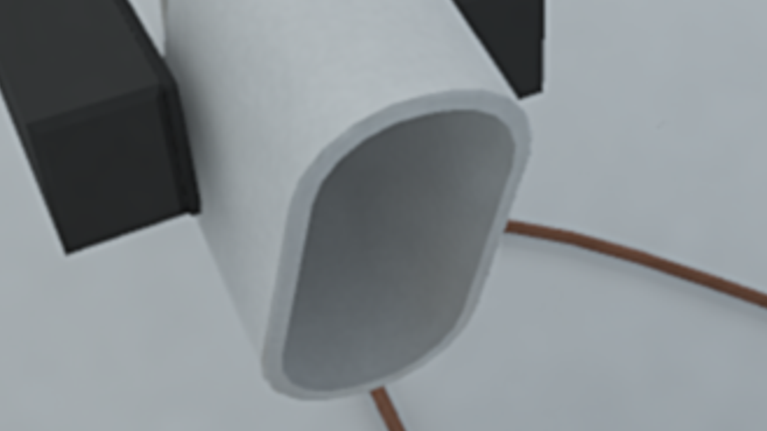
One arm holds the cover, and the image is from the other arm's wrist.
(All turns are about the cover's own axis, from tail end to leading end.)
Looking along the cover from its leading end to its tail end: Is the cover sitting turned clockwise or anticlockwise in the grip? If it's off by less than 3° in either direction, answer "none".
Clockwise
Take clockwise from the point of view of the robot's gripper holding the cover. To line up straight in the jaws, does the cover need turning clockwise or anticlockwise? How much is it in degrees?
Clockwise, 10°
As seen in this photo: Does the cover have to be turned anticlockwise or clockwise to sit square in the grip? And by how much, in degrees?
Anticlockwise, 10°
